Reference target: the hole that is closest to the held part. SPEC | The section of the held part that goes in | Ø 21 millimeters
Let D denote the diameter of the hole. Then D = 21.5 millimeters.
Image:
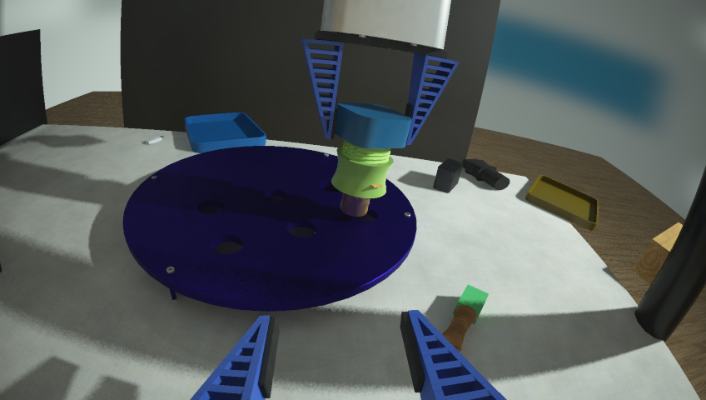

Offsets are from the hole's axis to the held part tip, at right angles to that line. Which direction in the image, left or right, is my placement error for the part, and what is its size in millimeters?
Left, 9.1 mm
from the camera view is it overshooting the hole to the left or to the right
to the left
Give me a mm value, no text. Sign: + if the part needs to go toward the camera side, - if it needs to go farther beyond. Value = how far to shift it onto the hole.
-6.8
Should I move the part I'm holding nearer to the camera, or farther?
I should move it farther.
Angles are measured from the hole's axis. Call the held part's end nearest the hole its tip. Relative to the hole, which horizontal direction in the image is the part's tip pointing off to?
Left
